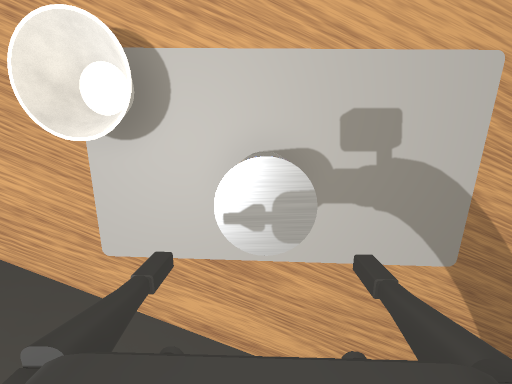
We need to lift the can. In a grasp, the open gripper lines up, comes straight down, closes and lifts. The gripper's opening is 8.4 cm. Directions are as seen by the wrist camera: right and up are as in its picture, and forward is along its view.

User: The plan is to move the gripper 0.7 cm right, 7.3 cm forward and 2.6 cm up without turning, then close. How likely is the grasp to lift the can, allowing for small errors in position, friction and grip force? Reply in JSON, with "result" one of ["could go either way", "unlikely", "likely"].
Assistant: {"result": "likely"}

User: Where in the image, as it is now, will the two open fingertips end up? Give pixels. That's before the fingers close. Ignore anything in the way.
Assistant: (216, 200) and (320, 200)

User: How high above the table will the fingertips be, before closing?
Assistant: 9.0 cm
